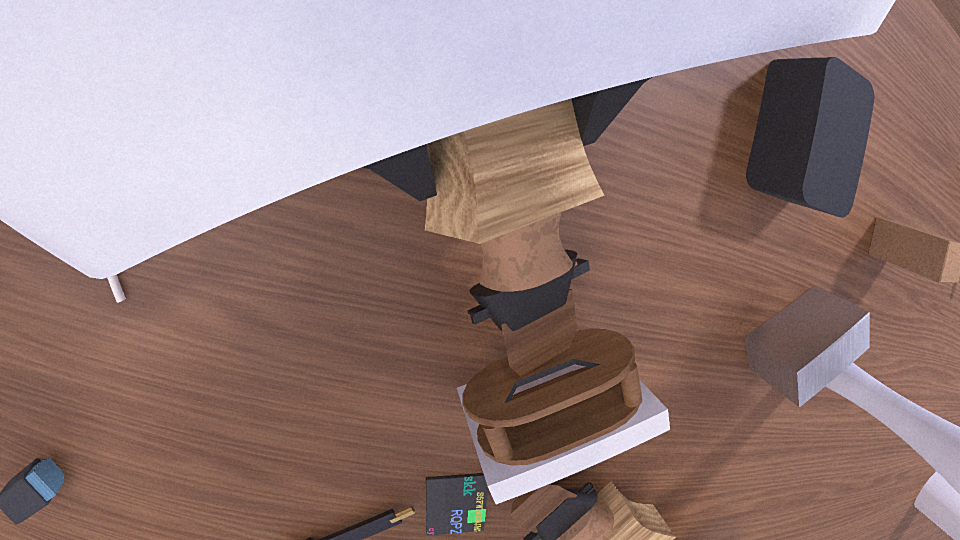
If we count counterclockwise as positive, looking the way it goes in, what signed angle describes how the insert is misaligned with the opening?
23°

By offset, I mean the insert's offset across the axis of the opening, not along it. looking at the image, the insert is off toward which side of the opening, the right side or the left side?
the left side

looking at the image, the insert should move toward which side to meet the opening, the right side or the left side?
the right side

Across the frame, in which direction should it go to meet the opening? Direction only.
right

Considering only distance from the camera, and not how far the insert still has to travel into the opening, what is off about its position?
It is too far from the camera

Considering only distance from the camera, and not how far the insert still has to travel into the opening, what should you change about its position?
Move it closer to the camera

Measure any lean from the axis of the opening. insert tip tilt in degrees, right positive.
-6
